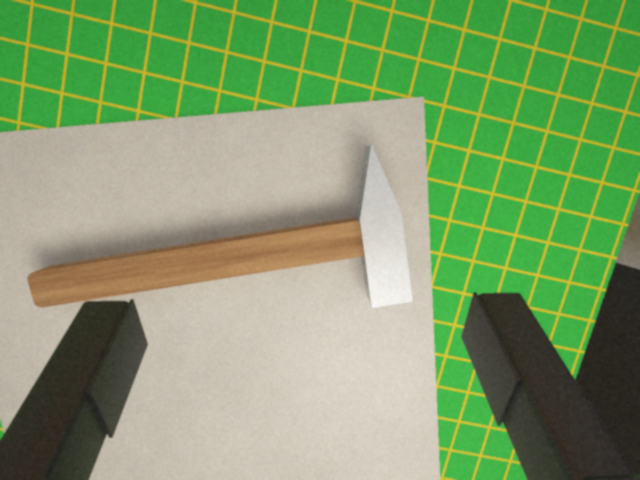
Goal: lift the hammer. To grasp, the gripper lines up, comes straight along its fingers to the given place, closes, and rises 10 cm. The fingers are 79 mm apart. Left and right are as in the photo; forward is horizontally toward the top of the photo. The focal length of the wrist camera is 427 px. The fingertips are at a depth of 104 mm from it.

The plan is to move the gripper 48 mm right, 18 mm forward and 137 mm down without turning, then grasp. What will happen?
It's held firmly, and lifts cleanly.

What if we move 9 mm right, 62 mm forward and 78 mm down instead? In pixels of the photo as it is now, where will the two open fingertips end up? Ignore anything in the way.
(226, 102) and (424, 101)
